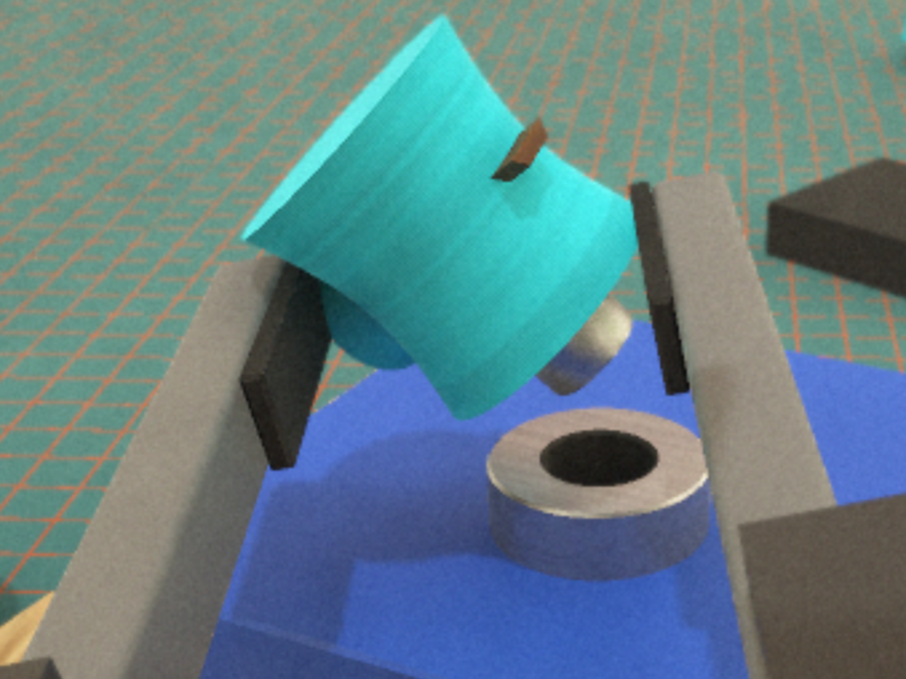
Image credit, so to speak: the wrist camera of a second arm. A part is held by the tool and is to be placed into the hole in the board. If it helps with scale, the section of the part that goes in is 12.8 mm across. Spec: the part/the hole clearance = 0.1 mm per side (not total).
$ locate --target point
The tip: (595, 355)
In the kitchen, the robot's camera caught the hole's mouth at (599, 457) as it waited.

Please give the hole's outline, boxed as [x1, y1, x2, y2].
[544, 431, 654, 484]
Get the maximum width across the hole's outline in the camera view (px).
110
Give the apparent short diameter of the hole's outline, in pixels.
53
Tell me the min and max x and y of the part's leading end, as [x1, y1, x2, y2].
[559, 315, 632, 395]
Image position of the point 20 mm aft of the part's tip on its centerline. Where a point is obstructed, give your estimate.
(465, 237)
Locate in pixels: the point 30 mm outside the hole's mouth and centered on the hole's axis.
(597, 213)
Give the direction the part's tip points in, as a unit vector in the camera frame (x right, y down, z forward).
[0.69, 0.62, 0.38]
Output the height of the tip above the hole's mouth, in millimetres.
12.1
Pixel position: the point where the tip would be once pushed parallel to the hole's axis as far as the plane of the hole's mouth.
(596, 448)
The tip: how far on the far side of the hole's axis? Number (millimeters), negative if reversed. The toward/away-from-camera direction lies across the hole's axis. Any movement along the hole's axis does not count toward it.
2.3
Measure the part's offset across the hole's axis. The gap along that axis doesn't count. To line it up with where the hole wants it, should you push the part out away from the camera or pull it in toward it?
Pull in
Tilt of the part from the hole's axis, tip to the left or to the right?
Right
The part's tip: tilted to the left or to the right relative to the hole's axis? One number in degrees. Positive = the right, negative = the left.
45
